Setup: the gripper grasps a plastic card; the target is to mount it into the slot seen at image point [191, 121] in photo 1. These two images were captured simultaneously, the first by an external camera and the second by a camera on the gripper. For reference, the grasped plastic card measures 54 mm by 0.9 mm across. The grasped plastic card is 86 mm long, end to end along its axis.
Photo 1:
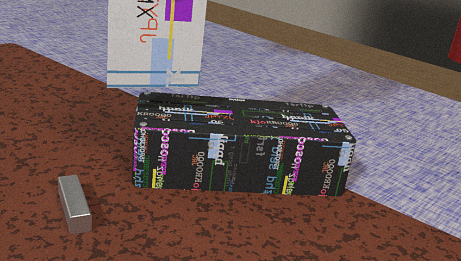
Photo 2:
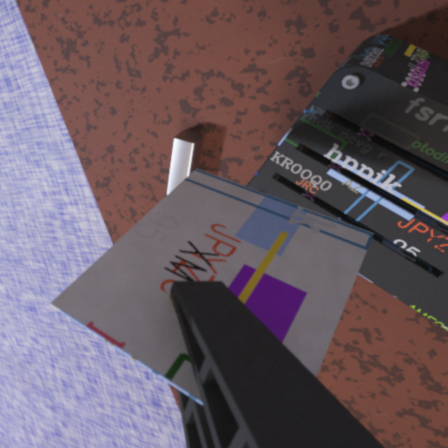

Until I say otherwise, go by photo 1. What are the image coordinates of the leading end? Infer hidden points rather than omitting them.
[154, 87]
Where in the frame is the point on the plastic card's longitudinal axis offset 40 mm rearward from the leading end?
[158, 18]
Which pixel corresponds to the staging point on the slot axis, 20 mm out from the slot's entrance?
[194, 89]
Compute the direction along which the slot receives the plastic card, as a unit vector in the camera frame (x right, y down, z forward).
[-0.12, 0.91, 0.41]
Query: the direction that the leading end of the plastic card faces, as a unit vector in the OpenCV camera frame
[-0.12, 0.91, 0.39]
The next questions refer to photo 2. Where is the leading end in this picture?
[276, 198]
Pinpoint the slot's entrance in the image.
[352, 221]
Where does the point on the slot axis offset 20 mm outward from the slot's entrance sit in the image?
[336, 252]
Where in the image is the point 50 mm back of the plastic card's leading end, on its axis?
[215, 280]
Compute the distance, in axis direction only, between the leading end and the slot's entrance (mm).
18 mm
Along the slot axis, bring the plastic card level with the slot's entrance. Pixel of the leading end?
[293, 175]
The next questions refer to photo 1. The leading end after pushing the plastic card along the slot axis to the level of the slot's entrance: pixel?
[152, 116]
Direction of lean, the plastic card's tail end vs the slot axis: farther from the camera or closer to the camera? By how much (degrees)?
farther, 1.3°
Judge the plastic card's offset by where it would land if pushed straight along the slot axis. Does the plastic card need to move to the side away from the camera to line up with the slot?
No
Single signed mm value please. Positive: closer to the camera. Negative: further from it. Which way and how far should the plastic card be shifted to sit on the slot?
3
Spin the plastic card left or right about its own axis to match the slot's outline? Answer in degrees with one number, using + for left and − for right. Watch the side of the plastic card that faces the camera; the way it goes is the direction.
14.8
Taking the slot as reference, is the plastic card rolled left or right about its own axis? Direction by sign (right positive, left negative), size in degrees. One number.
14.8
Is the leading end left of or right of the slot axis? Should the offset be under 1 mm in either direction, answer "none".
left
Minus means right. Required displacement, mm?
-23 mm
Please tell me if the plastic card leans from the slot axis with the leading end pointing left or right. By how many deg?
0.0°
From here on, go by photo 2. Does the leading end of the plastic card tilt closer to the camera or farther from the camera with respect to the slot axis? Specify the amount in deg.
farther, 1.3°
